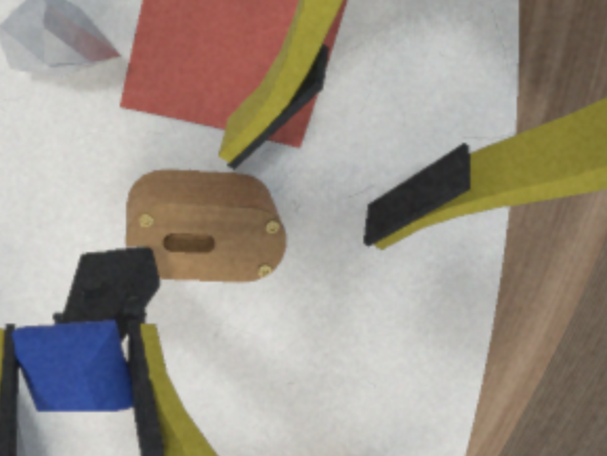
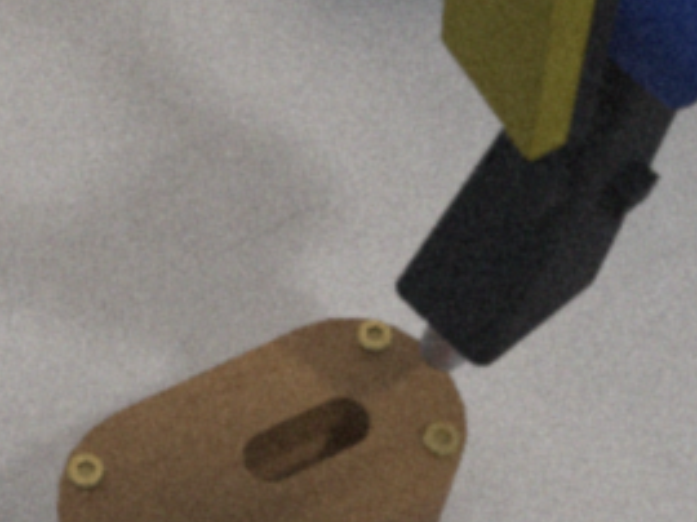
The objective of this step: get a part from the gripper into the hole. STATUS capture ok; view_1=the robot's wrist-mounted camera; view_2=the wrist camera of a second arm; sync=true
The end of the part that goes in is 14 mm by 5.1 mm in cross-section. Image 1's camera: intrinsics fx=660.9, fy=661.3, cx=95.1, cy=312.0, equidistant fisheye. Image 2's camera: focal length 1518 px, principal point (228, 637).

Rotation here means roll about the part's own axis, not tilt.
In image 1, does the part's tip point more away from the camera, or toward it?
Away
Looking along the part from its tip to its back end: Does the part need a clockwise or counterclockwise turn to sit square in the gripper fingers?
Counterclockwise
